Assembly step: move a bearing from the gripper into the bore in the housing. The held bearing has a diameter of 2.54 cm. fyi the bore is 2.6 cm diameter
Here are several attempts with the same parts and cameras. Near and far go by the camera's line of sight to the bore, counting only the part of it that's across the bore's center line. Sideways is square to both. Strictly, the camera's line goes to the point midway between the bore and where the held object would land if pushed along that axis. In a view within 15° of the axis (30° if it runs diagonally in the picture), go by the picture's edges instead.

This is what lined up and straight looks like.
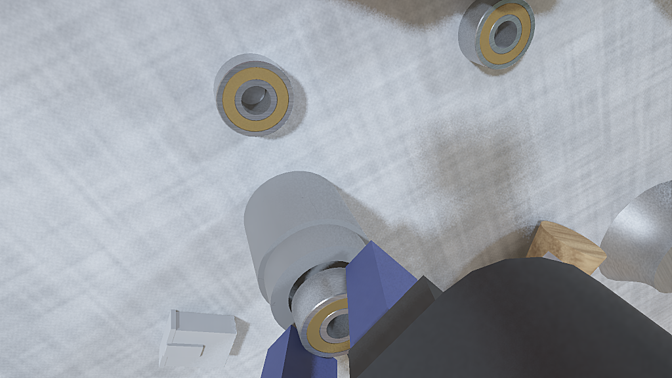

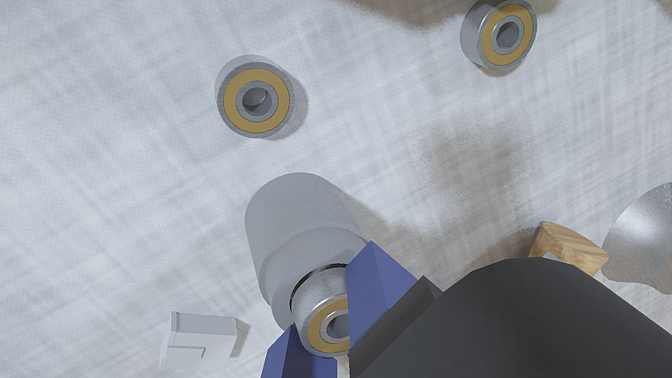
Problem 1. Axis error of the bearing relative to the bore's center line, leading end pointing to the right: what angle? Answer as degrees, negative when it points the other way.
0
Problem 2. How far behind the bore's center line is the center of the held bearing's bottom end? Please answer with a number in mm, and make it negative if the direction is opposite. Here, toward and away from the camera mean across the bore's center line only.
-0.2
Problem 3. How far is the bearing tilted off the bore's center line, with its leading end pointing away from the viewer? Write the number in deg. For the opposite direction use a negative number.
0
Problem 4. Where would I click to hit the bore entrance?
(329, 296)
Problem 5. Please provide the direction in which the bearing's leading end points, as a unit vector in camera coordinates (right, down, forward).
[-0.31, -0.47, 0.83]
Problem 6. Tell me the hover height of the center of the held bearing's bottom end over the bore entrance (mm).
1.8

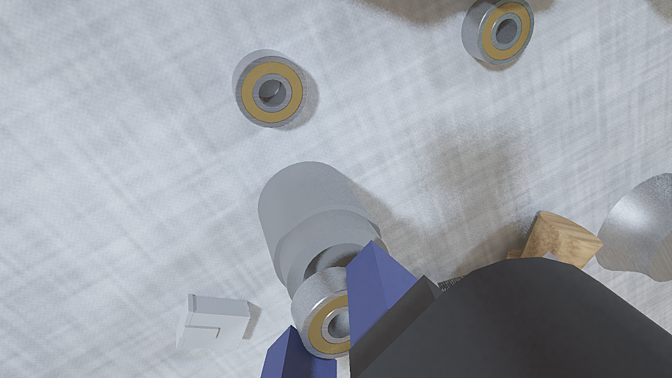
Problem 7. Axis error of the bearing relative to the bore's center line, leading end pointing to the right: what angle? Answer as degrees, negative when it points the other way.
-5
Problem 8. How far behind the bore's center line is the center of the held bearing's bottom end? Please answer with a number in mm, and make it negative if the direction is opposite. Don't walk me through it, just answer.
-2.6
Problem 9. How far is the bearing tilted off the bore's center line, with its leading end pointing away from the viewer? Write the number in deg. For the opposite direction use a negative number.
3
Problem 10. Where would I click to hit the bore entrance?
(340, 274)
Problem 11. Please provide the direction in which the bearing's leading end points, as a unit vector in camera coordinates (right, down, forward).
[-0.37, -0.39, 0.84]
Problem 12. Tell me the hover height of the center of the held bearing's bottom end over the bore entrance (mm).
11.6

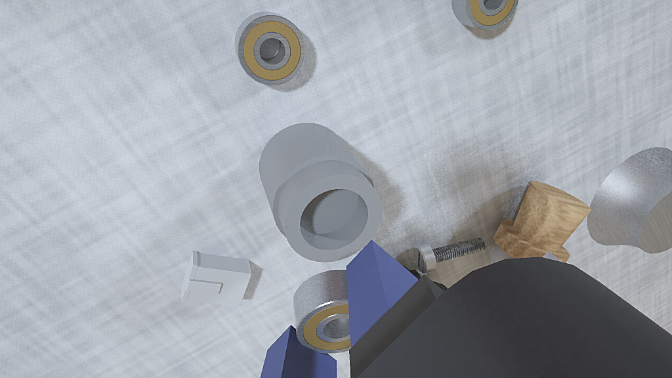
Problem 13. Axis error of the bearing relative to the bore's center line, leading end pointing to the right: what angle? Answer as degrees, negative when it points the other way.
10
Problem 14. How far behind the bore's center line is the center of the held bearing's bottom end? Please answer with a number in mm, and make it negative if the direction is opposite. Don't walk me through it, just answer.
5.8
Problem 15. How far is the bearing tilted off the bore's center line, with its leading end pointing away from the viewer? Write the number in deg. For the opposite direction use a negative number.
-5
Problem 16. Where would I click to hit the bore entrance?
(334, 220)
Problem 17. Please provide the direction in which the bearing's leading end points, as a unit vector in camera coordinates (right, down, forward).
[-0.17, -0.60, 0.79]
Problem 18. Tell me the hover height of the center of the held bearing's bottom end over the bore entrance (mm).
28.9

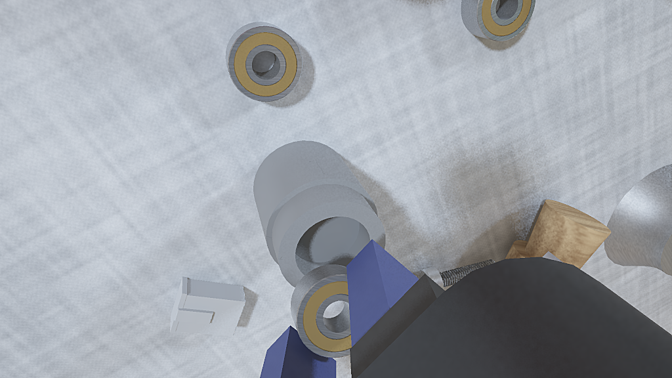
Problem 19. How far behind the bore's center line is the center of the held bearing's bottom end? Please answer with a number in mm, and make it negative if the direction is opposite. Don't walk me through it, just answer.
9.4
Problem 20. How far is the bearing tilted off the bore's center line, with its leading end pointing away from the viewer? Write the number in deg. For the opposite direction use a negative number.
21
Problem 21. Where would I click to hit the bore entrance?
(333, 250)
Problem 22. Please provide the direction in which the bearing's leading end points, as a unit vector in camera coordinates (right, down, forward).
[-0.25, -0.10, 0.96]
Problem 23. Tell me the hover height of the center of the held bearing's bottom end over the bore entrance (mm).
11.9

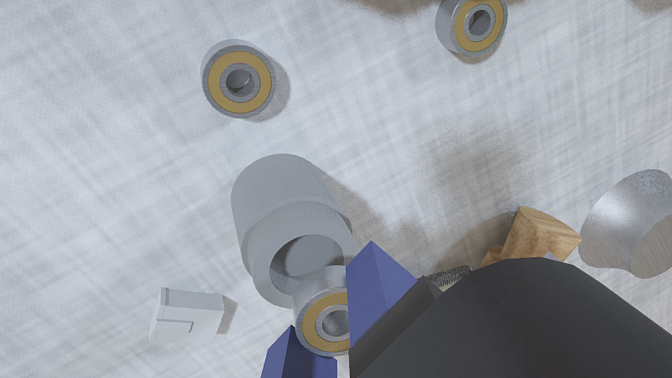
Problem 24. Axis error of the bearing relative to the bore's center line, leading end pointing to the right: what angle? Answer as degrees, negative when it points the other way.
6
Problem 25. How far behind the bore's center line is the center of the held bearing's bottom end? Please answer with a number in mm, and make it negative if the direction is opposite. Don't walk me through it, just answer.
4.1
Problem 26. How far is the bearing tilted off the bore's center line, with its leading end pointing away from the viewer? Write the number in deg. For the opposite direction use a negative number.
8
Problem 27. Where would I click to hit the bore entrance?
(307, 266)
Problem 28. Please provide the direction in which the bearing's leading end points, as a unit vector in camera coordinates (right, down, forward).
[-0.18, -0.38, 0.91]
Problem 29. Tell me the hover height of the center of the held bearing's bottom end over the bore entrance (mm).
14.7

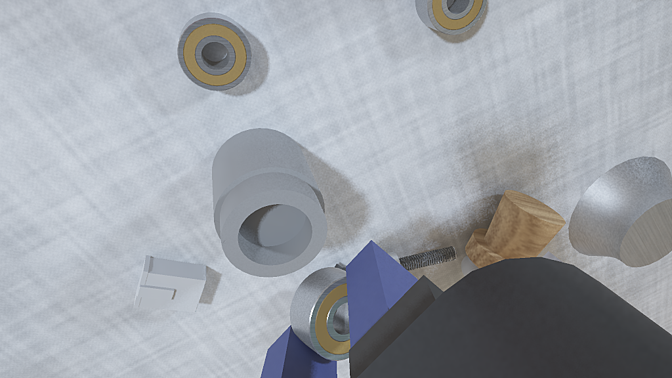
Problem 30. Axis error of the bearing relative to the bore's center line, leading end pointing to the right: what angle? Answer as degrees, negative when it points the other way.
-23
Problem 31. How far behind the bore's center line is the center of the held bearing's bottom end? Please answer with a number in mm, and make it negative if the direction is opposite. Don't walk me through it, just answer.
12.2
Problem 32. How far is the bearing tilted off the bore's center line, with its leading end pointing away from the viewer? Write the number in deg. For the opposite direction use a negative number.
18
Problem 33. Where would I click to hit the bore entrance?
(275, 235)
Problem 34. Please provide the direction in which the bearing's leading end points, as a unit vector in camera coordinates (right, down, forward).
[-0.56, -0.09, 0.82]
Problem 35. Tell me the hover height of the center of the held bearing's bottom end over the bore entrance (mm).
27.2

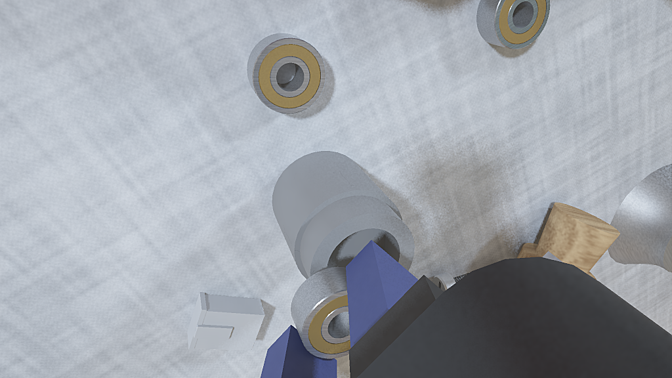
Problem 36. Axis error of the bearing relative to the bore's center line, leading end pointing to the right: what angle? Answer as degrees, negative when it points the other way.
-3
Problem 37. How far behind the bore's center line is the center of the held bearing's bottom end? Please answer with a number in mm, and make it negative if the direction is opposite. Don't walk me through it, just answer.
0.8
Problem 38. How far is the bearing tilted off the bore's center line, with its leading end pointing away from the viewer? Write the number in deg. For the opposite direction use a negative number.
1
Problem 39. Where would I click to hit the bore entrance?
(364, 262)
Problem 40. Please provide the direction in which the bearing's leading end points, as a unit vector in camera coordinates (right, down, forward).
[-0.37, -0.40, 0.84]
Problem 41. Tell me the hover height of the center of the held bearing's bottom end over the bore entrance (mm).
6.3
